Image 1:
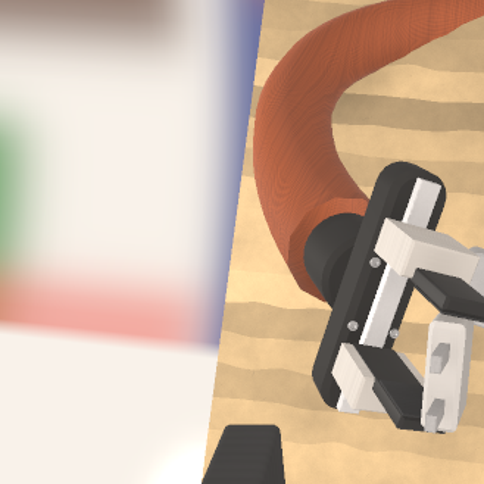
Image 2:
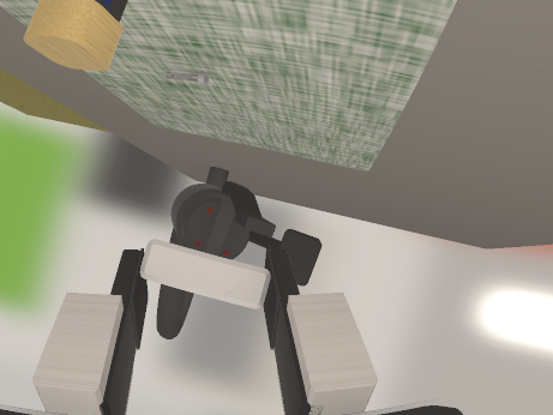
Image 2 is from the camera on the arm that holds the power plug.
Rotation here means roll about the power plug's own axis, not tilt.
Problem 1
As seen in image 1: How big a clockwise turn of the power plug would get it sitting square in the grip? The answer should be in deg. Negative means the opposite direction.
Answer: 15
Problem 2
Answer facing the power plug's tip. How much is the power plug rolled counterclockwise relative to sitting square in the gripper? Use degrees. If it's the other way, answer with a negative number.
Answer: 15
